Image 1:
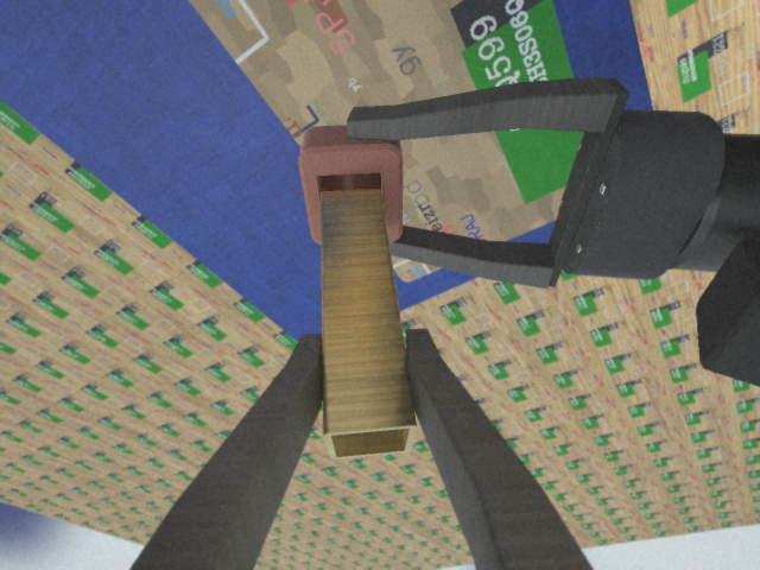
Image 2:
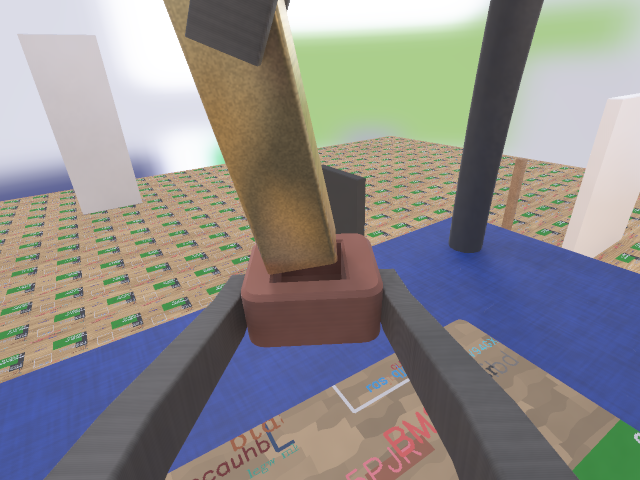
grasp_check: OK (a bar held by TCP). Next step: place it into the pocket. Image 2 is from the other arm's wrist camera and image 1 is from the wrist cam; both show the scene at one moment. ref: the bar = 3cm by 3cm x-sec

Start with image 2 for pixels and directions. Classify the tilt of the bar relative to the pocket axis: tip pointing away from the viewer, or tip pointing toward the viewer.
Away
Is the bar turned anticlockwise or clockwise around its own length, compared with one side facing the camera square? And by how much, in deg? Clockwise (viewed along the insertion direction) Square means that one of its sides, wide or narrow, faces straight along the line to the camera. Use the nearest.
11 deg clockwise
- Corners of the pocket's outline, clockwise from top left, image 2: (277, 243), (340, 240), (346, 277), (272, 281)
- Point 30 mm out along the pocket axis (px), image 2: (305, 197)
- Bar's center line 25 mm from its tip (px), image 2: (288, 199)
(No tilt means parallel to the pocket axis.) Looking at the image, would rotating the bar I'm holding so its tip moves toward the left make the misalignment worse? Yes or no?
No
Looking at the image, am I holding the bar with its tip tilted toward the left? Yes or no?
No
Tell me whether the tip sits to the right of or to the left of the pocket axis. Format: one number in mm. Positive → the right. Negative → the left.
-2.5
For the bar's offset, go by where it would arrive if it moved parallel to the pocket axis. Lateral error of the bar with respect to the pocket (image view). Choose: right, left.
Left
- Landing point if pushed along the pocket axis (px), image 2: (304, 259)
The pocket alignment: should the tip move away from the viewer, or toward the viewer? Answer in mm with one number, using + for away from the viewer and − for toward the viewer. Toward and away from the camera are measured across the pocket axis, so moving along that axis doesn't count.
-0.4
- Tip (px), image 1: (352, 213)
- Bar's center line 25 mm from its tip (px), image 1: (355, 249)
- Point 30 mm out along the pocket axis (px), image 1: (351, 237)
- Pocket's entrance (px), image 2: (309, 259)
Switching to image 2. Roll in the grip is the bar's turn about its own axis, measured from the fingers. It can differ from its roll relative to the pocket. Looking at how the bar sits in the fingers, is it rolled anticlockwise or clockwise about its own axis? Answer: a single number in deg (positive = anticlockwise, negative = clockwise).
-2
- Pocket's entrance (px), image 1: (352, 203)
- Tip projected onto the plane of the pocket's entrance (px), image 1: (352, 207)
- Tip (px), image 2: (303, 248)
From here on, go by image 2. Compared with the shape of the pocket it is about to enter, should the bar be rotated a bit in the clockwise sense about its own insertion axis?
No
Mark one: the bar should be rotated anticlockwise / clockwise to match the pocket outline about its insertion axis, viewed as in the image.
anticlockwise
